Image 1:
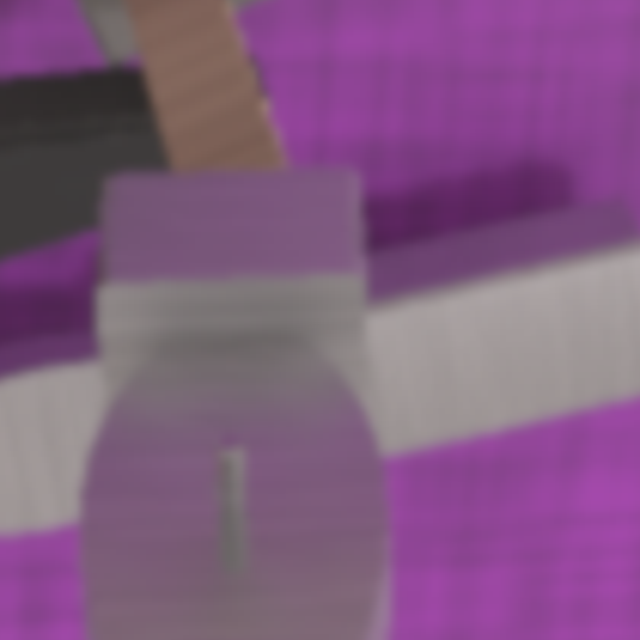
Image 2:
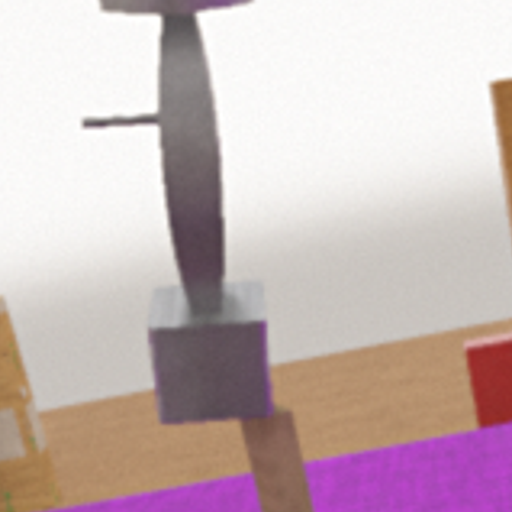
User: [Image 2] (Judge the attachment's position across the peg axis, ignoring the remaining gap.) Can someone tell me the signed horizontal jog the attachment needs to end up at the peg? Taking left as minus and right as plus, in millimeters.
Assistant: +4.4 mm
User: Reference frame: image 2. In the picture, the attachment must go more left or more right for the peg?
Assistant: More right
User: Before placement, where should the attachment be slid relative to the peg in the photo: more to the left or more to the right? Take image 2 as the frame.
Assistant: It should be slid more to the right.
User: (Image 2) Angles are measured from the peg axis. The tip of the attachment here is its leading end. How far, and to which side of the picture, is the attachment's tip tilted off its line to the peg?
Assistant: 8° to the left
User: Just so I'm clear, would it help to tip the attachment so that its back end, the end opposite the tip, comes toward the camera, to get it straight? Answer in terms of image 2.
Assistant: No
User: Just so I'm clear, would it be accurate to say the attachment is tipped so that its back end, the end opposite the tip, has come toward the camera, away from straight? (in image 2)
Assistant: Yes
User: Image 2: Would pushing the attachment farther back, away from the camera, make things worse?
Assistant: No
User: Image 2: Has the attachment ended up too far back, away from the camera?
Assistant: No
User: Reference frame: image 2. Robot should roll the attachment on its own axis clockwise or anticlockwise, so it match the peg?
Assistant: anticlockwise
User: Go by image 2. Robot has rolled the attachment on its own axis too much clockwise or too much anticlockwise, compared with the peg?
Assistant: clockwise
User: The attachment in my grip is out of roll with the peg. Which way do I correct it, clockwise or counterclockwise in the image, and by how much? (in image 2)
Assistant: Counterclockwise, by 20°.
